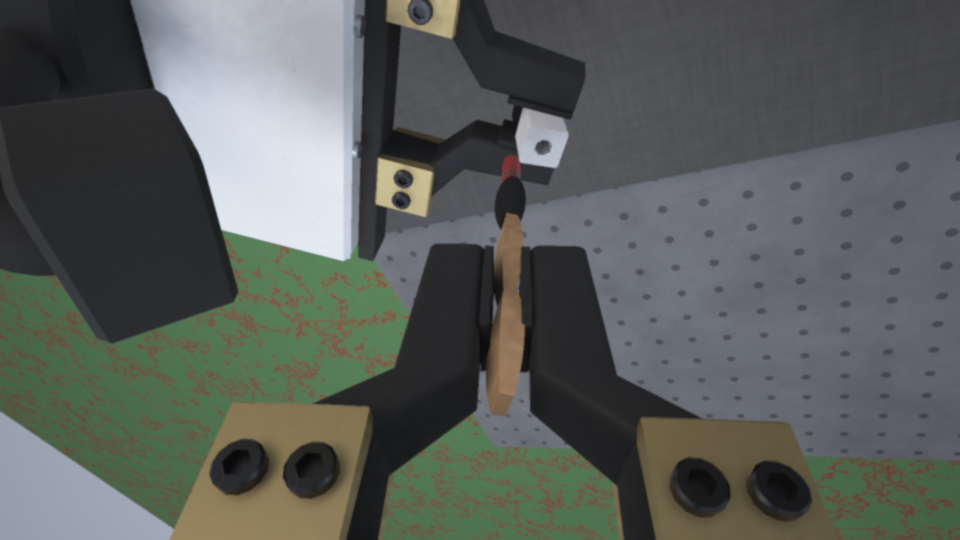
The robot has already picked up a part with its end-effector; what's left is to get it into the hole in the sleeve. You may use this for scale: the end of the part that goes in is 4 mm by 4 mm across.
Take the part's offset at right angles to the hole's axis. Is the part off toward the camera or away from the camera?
toward the camera
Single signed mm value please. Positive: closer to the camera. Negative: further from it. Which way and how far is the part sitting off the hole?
4
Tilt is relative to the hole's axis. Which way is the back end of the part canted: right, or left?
It's canted left.
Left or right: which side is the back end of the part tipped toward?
Left
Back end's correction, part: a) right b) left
a
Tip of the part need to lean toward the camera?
Yes
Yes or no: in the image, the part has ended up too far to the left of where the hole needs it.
Yes
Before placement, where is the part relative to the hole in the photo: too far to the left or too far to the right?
It's too far to the left.
